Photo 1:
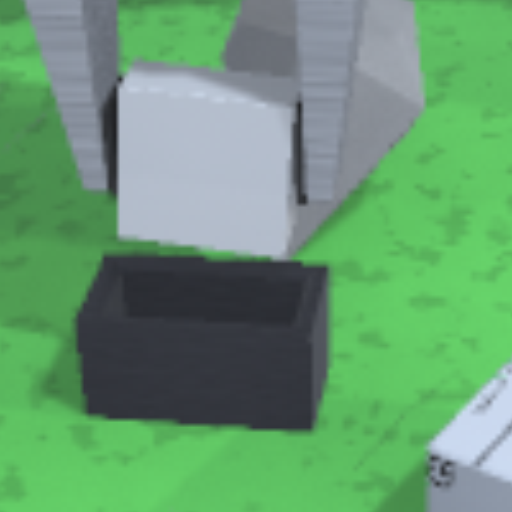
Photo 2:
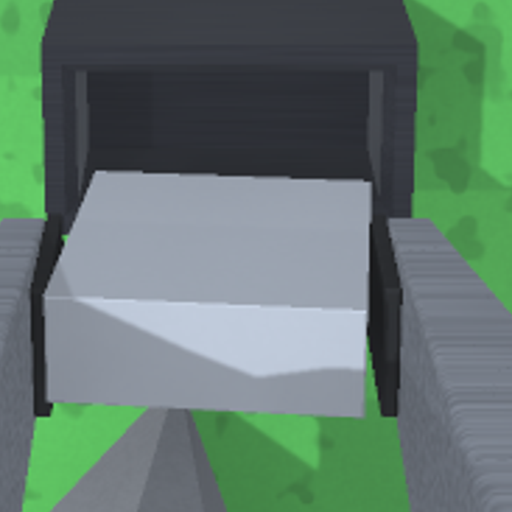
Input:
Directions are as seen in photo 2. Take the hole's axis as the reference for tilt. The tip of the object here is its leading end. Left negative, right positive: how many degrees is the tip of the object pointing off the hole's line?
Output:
5.5°
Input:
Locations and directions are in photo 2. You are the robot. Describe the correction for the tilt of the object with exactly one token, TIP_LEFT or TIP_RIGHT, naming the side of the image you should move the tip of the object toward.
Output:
TIP_LEFT
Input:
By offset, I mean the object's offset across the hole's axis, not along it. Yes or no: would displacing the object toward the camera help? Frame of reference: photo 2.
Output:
Yes
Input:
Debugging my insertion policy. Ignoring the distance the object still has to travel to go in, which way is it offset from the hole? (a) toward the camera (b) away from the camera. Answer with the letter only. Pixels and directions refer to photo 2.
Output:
b
